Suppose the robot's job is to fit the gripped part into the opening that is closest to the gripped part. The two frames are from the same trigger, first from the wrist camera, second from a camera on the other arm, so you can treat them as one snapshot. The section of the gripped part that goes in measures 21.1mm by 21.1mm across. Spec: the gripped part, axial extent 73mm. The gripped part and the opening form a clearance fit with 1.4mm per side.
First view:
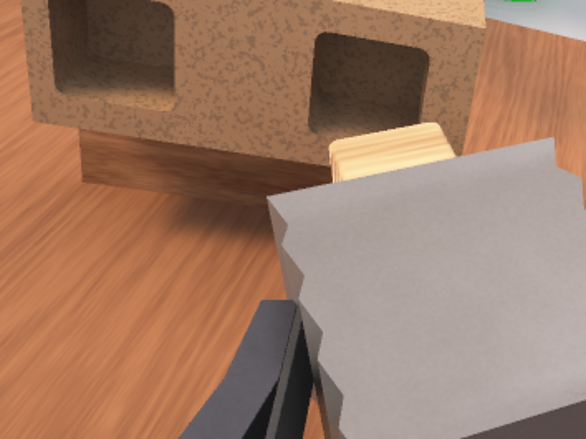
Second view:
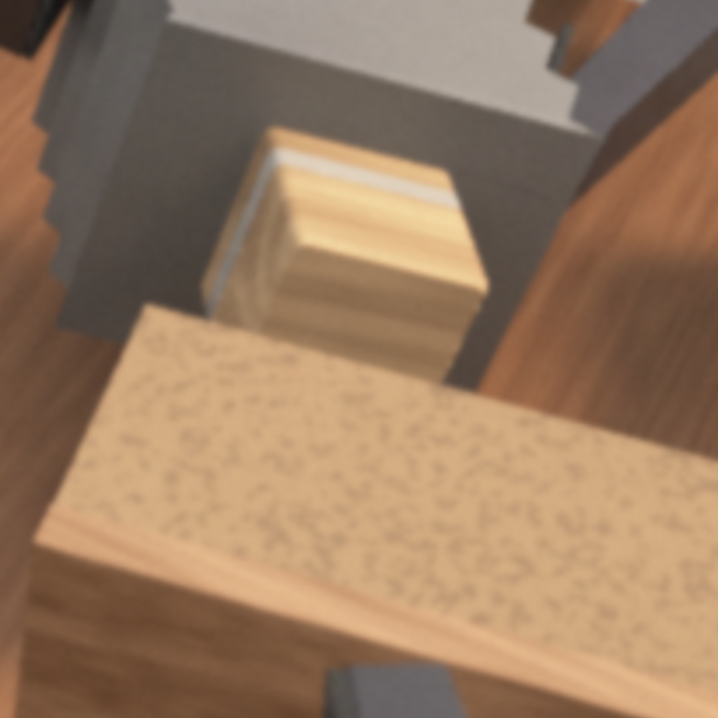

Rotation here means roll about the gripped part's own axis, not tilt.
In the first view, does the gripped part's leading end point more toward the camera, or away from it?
away
